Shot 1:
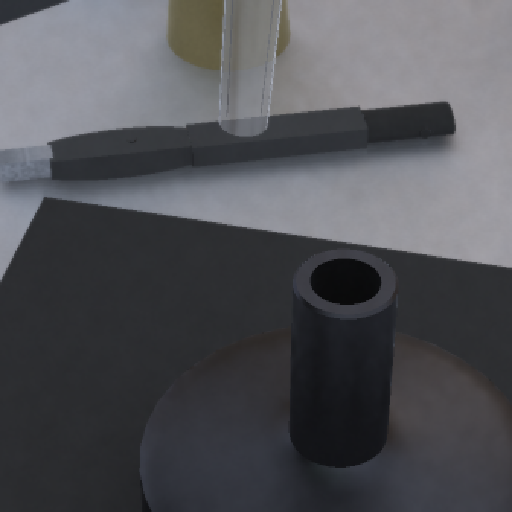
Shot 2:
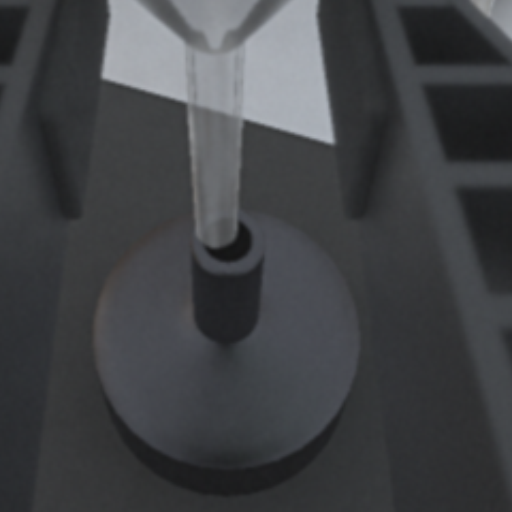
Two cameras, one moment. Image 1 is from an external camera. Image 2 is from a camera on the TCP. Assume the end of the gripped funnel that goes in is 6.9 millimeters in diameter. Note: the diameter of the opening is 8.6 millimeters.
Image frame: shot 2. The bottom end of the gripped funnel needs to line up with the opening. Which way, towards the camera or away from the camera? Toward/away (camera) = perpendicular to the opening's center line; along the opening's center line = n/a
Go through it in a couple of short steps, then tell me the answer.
Shot 2: tip at (216, 230), opening at (227, 239)
Shot 1: tip at (243, 122), opening at (345, 281)
Let g be the gap along the axis, d the offset away from shot 2's camera, and s the offset to the right in shot 2
s ≈ -1.8 mm
In shot 2 it looks 1.2 mm out along the axis: 0.51 g + 0.86 d + 0.01 s = 1.2
In shot 1 it looks 17.2 mm out along the axis: 0.76 g + 0.11 d - 0.64 s = 17.2
Solving: g = 22.9 mm, d = -12.1 mm
Answer: Away

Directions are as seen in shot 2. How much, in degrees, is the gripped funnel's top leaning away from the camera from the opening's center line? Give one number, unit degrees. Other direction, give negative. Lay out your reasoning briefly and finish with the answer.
If it were straight, the gripped funnel would be seen about 31° from end-on
It's seen about 35° from end-on
Its top leans 35 - 31 = 4° away from the camera, so its tip points towards the camera
Answer: 4

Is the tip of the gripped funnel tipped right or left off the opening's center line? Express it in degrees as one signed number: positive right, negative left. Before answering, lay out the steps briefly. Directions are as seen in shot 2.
Tip at (216, 230)
30 mm back along its center line: (215, 71)
If it were straight, that would be at (217, 84)
The difference has a component of 2.5 px left
At about 8.92 px/mm, that's 2.5 / 8.92 = 0.3 mm
Its top leans asin(0.3 / 30) = 1° that way, so its tip points right
Answer: 1

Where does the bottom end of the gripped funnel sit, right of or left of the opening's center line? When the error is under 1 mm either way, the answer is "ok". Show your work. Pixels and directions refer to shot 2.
Tip at (216, 230), opening at (227, 239)
Gap along the axis ≈ 23.0 mm
Pushed straight in, it lands at (216, 308)
Its miss has a component of 10.8 px left
Scale that way ≈ 6.1 px/mm
Offset = 10.8 / 6.1 = 1.8 mm
Answer: Left
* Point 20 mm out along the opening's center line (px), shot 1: (352, 146)
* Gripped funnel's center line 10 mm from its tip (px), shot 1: (249, 45)
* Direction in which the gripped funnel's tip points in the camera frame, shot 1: [-0.07, 0.73, 0.68]
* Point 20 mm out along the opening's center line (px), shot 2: (229, 169)
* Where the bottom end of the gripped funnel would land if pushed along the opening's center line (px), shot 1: (243, 278)

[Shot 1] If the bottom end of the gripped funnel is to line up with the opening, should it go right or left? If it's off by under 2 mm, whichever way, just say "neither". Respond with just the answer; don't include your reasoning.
Right

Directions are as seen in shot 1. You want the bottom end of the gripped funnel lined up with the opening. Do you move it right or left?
Right
